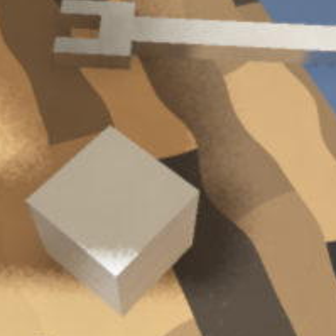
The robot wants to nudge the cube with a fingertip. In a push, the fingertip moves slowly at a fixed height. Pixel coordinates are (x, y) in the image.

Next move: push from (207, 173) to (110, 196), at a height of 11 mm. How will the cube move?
It slides, and turns counterclockwise by about 35° (seen from above).
